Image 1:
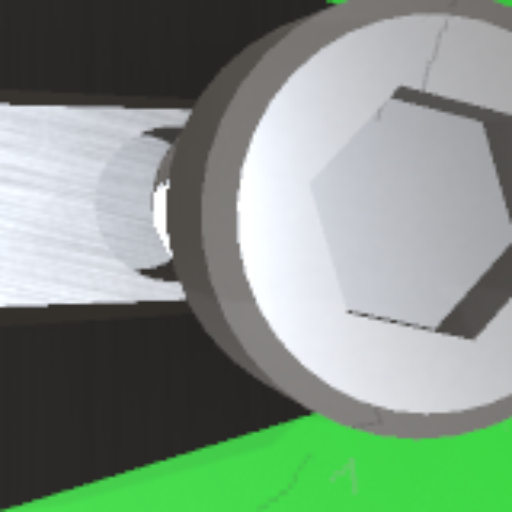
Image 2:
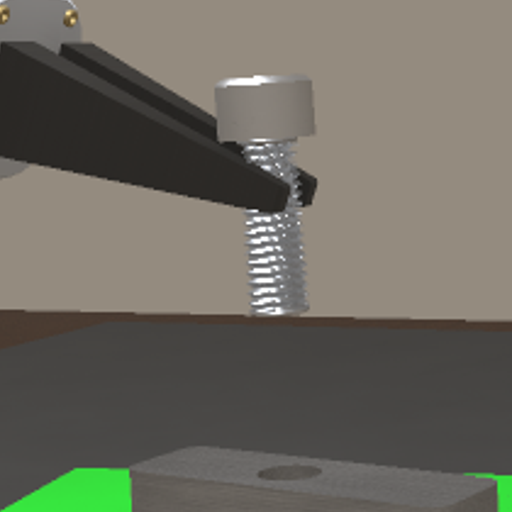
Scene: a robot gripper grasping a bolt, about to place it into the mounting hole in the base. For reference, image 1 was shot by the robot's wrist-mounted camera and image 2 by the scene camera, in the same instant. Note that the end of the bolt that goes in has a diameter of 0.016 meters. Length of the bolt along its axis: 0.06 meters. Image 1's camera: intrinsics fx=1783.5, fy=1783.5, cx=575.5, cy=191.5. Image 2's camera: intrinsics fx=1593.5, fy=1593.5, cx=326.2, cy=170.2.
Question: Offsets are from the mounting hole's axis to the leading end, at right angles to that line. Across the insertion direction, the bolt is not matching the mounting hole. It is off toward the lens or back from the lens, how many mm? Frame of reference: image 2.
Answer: Back from the lens, 0.8 mm.
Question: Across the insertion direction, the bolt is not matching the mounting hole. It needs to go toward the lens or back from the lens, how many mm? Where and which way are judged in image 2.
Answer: Toward the lens, 0.8 mm.
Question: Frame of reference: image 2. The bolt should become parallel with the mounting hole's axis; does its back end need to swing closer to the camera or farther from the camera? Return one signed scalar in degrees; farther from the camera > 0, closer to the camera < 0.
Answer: 0.1
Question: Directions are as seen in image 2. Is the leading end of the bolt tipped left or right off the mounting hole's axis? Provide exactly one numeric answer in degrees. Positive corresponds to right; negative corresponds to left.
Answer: 1.1
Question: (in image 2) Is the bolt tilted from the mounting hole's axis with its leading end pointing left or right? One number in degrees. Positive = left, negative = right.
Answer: -1.1
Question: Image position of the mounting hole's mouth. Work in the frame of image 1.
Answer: (174, 203)
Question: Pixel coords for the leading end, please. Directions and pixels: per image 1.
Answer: (243, 199)
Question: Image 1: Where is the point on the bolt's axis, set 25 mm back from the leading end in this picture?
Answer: (303, 204)
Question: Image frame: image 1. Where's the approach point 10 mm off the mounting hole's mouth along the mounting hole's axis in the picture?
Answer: (190, 204)
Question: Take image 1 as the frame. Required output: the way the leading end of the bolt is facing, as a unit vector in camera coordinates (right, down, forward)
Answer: [-0.35, -0.01, 0.94]
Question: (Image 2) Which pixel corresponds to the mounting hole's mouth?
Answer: (289, 472)
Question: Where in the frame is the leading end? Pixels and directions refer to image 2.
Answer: (279, 312)
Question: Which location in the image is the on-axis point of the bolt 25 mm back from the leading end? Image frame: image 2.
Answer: (272, 214)
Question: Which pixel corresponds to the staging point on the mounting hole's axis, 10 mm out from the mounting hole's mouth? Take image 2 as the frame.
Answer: (287, 433)
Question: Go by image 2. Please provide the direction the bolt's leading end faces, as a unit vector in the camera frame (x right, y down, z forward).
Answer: [0.07, 1.00, 0.05]
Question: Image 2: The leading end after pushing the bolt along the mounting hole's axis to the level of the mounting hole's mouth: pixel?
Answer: (288, 472)
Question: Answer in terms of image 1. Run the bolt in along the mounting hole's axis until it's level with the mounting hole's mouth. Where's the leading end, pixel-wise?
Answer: (169, 198)
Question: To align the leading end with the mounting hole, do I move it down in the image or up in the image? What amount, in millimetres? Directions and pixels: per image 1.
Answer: 0.6 mm down
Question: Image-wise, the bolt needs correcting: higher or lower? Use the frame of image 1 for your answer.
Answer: Lower
